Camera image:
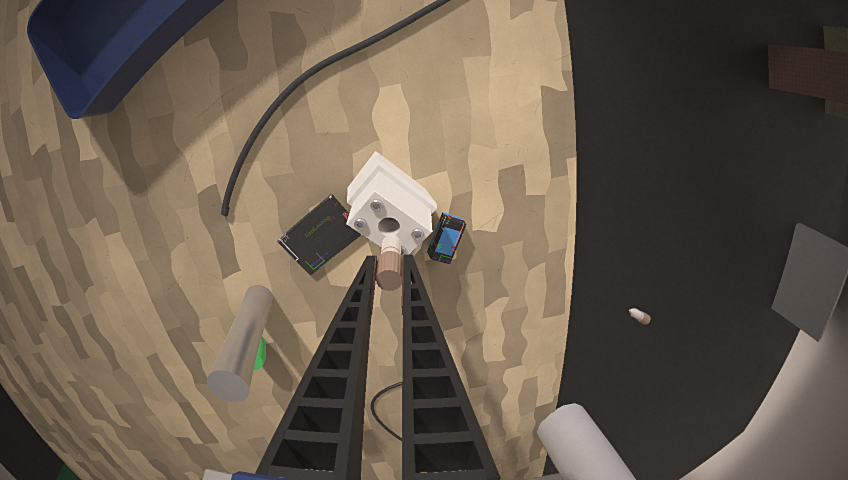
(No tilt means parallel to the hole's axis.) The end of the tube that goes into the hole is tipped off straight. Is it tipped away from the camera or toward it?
away
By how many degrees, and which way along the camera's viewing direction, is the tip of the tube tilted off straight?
2.4° away from the camera
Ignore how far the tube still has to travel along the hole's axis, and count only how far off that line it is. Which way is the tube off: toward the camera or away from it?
Away from the camera, 2.9 mm.
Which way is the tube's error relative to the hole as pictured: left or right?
Right
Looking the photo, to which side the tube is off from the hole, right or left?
Right
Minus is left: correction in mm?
-2.0 mm
